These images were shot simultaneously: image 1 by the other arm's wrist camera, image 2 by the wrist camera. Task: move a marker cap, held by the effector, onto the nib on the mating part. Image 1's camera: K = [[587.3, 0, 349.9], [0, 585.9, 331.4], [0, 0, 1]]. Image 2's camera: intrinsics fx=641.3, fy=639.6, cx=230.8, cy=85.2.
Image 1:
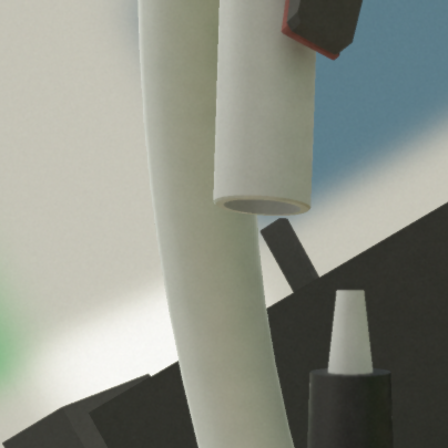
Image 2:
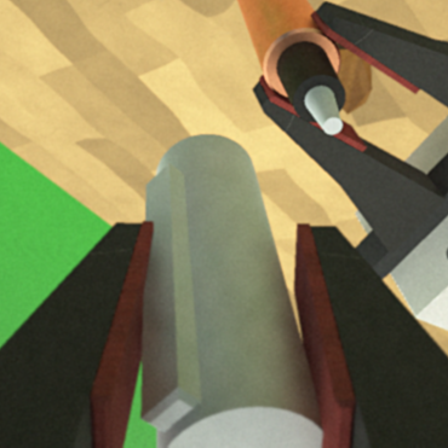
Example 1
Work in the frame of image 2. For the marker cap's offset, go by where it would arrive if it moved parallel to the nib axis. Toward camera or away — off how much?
6 mm toward the camera.

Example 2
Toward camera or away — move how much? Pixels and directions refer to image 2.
6 mm away from the camera.

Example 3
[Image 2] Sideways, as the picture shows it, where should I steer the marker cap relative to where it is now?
Further right

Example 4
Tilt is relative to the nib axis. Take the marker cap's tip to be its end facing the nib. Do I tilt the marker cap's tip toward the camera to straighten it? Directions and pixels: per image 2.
Yes.

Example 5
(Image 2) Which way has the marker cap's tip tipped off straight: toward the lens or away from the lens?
Away from the lens, by 2°.

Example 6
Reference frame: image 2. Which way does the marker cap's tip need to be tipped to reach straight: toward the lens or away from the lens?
Toward the lens, by 2°.
